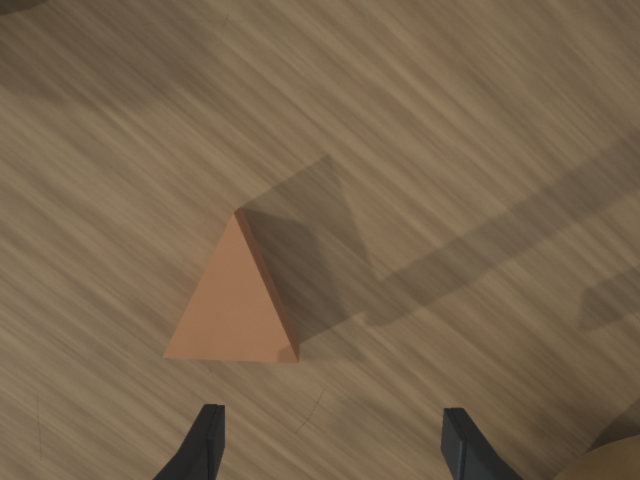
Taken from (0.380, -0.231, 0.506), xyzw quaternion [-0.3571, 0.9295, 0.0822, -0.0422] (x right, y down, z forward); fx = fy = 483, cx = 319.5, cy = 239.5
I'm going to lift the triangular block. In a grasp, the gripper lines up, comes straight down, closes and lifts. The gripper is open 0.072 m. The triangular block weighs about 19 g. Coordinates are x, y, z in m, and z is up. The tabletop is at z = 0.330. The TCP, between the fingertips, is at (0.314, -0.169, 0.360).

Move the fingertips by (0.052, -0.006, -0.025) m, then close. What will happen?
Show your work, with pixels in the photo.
Open fingertips: (137, 289) and (334, 293)
Their height above the table: 0.005 m
Way in: clear.
The fingers overlap it by 0.012 m from their tips.
Width at the pads: 0.034 m
Once gripped, the pads press on it about 25° from head-on.
Weight: about 19 g
Center of mass: (235, 305), 0.004 m horizontally from the middle of where it's gripped
The pads can hold that.
Answer: It's held firmly, and lifts cleanly.

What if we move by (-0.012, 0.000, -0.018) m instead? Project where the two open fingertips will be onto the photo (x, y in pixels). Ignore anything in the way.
(259, 418) and (452, 421)
